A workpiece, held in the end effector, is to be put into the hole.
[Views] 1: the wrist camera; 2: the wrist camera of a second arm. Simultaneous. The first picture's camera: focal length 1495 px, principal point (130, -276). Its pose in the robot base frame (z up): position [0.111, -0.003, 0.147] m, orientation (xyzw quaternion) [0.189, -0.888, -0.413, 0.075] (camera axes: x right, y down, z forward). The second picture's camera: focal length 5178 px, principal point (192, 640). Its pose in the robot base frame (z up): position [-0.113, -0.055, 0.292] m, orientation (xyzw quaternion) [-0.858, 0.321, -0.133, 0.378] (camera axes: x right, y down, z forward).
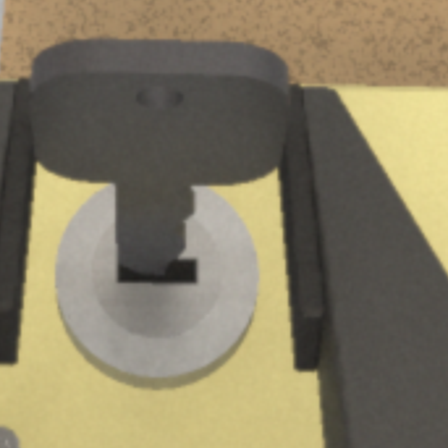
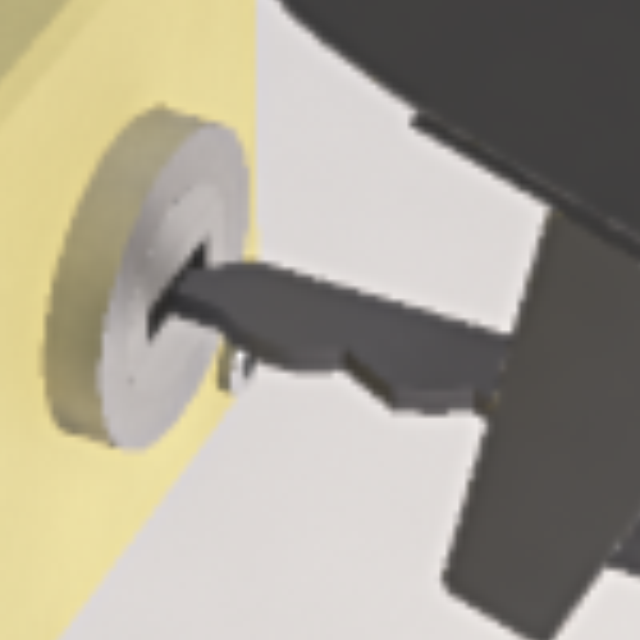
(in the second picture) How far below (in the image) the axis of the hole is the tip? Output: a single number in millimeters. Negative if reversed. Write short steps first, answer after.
Tip at (181, 293), hole at (176, 288)
Gap along the axis ≈ 0.1 mm
Pushed straight in, it lands at (179, 292)
Its miss has a component of 2.7 px down in the image
Scale that way ≈ 16.05 px/mm
Offset = 2.7 / 16.05 = 0.2 mm
=> 0.2
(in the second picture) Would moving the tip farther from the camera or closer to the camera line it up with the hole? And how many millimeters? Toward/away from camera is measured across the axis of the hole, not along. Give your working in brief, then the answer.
The second picture: tip at (181, 293), hole at (176, 288)
The first picture: tip at (153, 264), hole at (156, 270)
Let g be the gap along the axis, d the offset away from the second picture's camera, and s the offset downward in the second picture
s ≈ 0.2 mm
In the second picture it looks 0.4 mm out along the axis: 0.94 g + 0.35 d = 0.4
In the first picture it looks -0.4 mm across the axis (right is positive): -0.76 d + 0.65 s = -0.4
Solving: g = 0.2 mm, d = 0.7 mm
=> 0.7 mm closer
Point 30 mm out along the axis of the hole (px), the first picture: (161, 146)
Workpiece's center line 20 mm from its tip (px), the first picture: (156, 185)
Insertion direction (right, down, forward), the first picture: [0.00, 0.65, 0.76]
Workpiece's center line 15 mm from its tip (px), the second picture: (400, 358)
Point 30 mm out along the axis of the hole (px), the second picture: (622, 421)
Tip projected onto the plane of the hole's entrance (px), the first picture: (153, 265)
